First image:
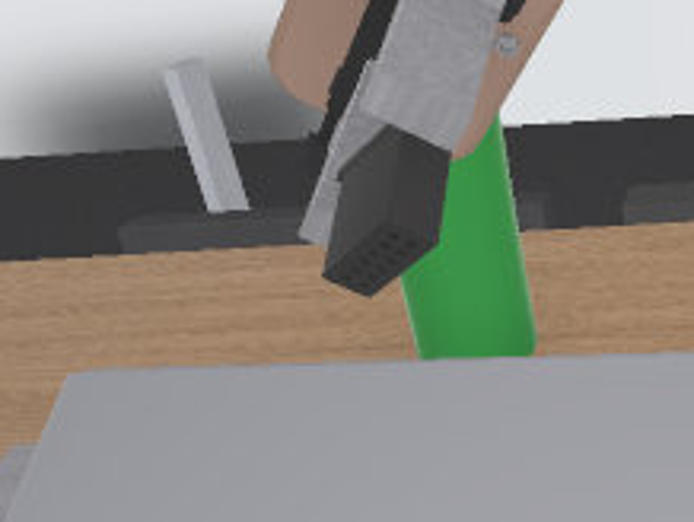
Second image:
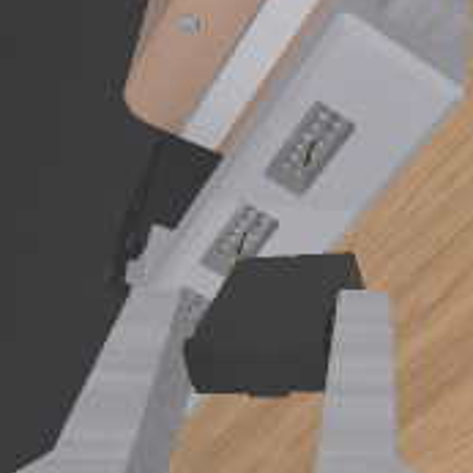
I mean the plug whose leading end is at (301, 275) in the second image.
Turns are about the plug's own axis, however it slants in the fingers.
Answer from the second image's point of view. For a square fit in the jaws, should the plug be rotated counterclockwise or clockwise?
Clockwise

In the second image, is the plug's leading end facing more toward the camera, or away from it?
Away
